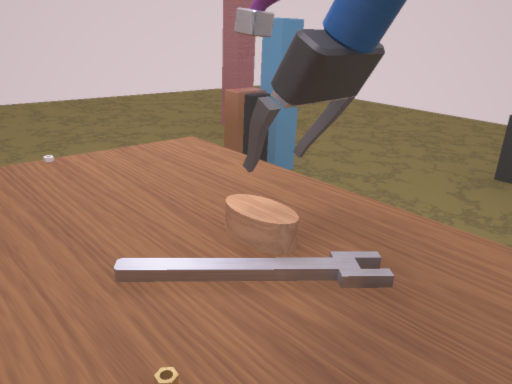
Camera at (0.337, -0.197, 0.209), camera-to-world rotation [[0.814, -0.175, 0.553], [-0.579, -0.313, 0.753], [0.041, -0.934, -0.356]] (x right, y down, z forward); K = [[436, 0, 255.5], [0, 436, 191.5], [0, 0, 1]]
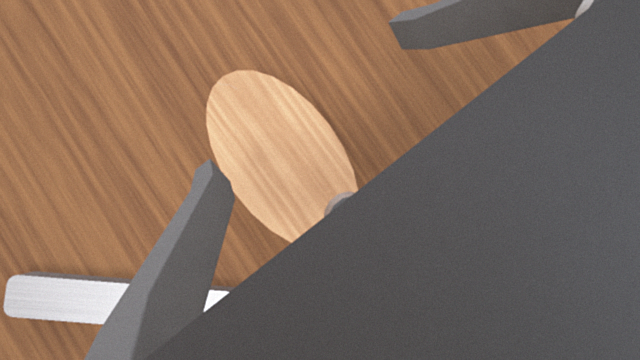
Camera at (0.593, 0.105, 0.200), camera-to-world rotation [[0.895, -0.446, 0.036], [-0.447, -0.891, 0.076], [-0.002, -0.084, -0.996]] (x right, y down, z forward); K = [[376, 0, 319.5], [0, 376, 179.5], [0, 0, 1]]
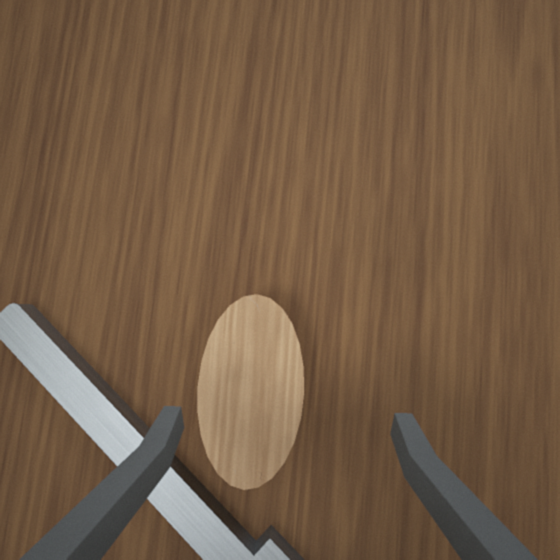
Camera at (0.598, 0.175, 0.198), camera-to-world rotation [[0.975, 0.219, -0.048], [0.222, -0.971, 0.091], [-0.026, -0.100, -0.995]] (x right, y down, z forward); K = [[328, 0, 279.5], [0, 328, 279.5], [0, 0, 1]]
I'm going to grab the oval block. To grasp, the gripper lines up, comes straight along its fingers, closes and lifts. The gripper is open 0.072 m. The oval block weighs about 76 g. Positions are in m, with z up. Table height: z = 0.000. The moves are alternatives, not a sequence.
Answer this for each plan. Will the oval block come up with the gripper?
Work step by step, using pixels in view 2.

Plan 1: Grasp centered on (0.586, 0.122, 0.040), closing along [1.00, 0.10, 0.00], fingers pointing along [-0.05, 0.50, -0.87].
Open fingertips: (217, 228) and (360, 138)
Their height above the table: 0.040 m
Way in: clear.
Between the pads: nothing. They close 0.004 m short of it.
Answer: No.

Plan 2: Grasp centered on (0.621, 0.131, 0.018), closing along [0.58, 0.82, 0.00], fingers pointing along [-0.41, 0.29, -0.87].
Open fingertips: (338, 211) and (359, 68)
Their height above the table: 0.018 m
Way in: a finger hits the oval block at (357, 214).
Answer: No.

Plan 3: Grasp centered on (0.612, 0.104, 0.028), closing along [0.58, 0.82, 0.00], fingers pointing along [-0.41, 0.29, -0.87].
Open fingertips: (349, 274) and (371, 119)
Their height above the table: 0.028 m
Way in: clear.
The fingers overlap it by 0.005 m from their tips.
They only catch its edge, so the first finger pushes it aside.
Answer: No.
